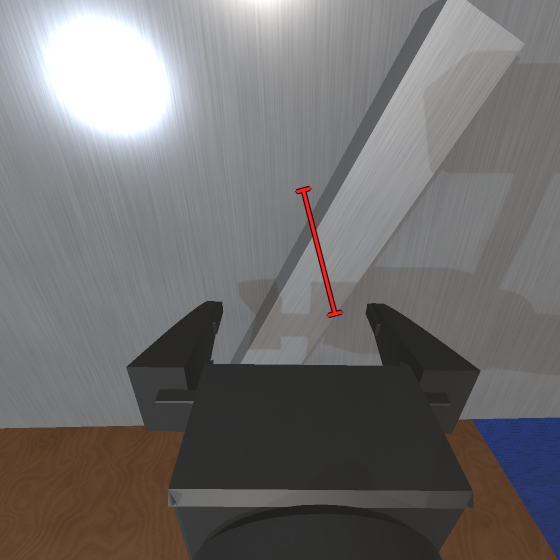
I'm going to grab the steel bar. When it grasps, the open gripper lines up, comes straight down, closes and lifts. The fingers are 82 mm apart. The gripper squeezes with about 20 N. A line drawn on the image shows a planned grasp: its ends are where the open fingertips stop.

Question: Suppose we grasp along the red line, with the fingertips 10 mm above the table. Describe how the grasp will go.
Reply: It slips out of the fingers as they lift.
